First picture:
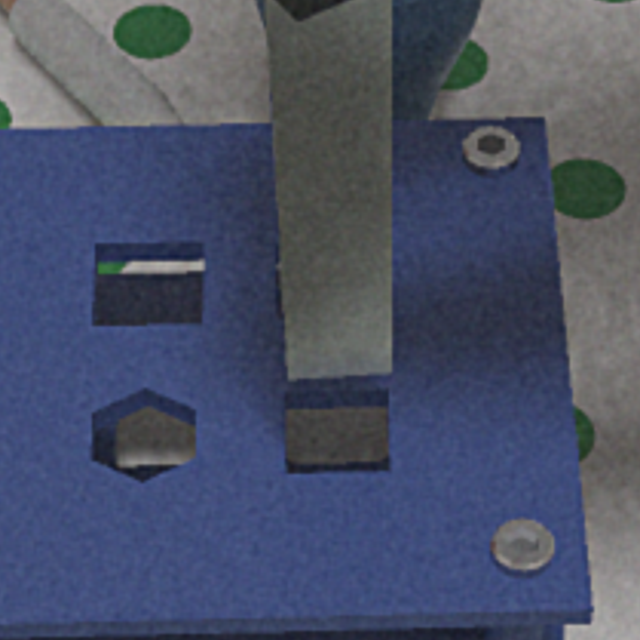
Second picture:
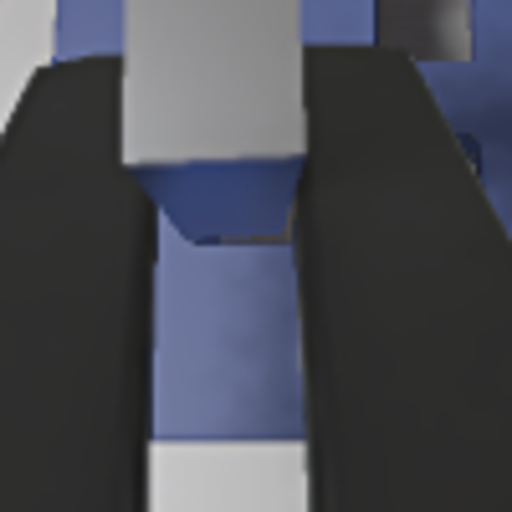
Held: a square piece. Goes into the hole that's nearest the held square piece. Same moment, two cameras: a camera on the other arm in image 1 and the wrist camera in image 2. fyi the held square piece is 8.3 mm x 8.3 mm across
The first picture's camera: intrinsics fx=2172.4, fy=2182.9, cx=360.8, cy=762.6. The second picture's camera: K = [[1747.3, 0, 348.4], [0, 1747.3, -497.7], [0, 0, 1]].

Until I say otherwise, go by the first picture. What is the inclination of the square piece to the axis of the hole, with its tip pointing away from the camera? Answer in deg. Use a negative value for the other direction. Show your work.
If it were straight, the square piece would be seen about 41° from end-on
It's seen about 46° from end-on
Its rear end leans 46 - 41 = 5° away from the camera, so its tip points toward the camera
=> -5
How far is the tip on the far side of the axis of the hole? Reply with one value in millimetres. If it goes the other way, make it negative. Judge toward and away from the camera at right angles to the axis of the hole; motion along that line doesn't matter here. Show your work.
Tip at [336, 339], hole at [336, 430]
Gap along the axis ≈ 11.3 mm
Pushed straight in, it lands at [338, 429]
Its miss has a component of 1.1 px away from the camera
Scale that way ≈ 9.25 px/mm
Offset = 1.1 / 9.25 = 0.1 mm
=> 0.1
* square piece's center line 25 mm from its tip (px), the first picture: [328, 80]
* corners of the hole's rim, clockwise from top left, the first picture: [284, 391], [386, 388], [390, 470], [285, 472]
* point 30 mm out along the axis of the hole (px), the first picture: [331, 168]
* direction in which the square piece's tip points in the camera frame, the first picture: [0.01, 0.58, 0.82]
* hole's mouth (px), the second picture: [243, 192]
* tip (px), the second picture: [232, 185]
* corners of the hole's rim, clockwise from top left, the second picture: [197, 142], [291, 141], [290, 244], [194, 244]
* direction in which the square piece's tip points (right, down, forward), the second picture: [-0.05, 0.43, 0.90]
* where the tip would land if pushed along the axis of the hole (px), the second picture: [244, 193]
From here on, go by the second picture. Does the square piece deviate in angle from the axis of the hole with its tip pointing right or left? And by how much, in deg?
left, 5 deg
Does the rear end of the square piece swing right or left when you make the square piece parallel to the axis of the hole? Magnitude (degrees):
left, 5 deg
